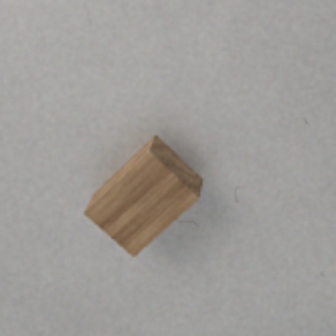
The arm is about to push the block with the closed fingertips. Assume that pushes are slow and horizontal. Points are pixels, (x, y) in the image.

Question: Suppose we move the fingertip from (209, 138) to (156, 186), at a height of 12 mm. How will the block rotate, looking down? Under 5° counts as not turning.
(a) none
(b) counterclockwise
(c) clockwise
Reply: a
